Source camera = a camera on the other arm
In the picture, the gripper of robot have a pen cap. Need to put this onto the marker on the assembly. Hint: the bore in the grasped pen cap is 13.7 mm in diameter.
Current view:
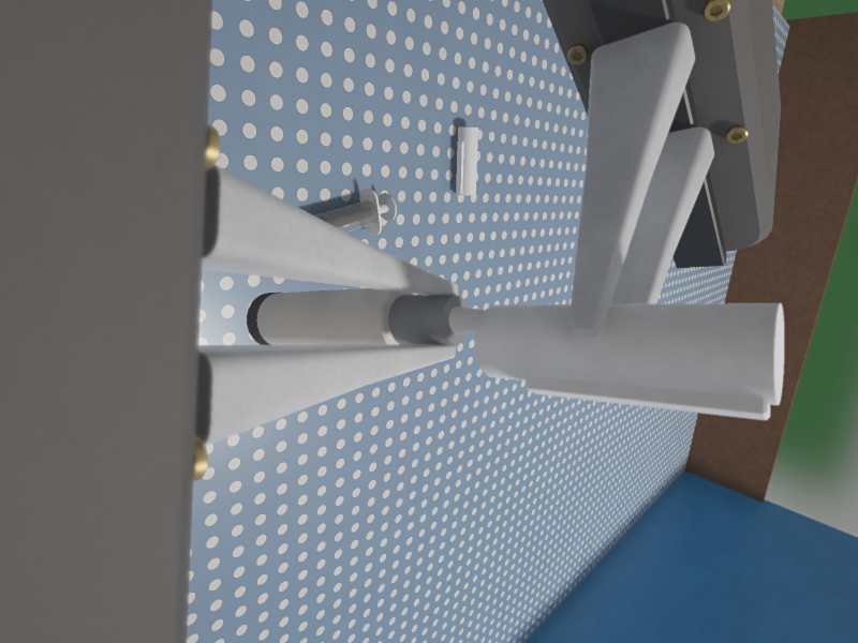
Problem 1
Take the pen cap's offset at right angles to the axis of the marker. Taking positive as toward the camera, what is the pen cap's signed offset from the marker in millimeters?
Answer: +1.2 mm
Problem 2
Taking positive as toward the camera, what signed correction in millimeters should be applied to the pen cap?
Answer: -1.2 mm
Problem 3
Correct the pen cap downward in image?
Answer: No
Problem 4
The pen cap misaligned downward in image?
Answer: Yes
